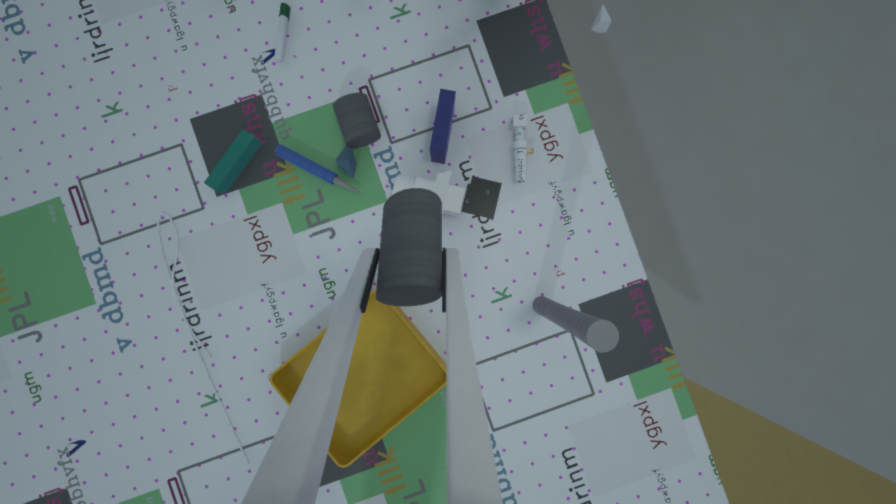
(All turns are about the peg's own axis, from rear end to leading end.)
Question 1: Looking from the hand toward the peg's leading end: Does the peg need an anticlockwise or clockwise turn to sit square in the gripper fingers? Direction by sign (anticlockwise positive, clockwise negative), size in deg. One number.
+24

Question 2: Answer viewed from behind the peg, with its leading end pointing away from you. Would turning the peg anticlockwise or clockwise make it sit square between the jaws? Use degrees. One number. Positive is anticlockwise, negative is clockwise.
+24
